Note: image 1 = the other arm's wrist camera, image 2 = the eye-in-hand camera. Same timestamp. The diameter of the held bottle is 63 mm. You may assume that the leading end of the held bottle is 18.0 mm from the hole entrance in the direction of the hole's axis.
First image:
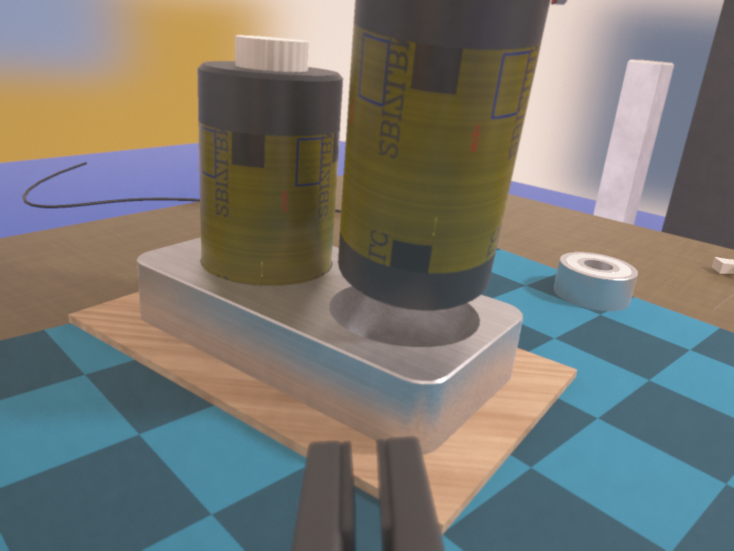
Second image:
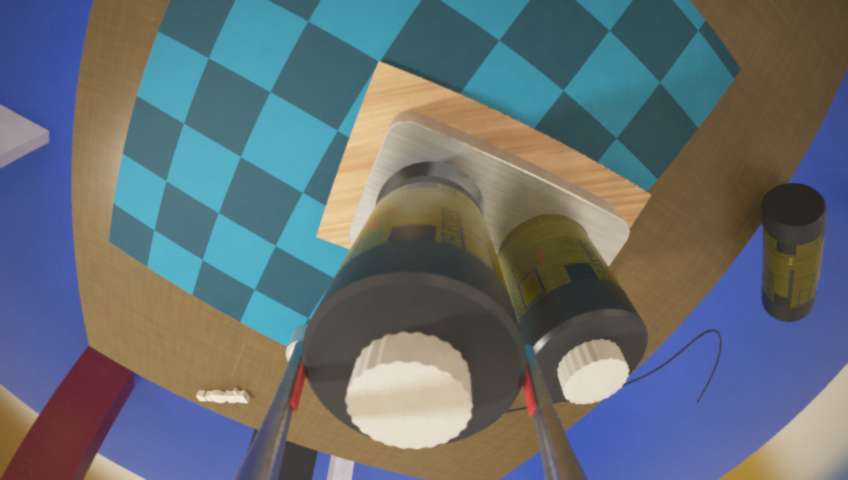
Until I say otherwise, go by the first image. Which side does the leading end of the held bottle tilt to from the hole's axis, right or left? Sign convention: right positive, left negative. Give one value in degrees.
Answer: -1.1
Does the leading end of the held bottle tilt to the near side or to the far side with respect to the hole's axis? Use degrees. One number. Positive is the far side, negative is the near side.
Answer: 9.4
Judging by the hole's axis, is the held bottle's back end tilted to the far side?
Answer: no
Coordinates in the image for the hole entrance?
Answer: (404, 310)
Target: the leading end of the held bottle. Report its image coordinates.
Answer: (413, 270)
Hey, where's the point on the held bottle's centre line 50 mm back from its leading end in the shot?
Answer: (429, 155)
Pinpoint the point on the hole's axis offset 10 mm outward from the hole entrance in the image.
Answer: (406, 289)
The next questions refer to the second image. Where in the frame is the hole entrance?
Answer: (430, 213)
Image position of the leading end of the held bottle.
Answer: (427, 231)
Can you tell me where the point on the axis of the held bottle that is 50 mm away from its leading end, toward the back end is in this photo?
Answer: (423, 271)
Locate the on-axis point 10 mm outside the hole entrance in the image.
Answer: (430, 221)
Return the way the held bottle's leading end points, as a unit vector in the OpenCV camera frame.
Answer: [0.06, -0.36, 0.93]
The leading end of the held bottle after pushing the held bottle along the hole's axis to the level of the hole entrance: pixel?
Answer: (427, 217)
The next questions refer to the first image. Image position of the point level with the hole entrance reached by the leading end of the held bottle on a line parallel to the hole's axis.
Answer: (408, 309)
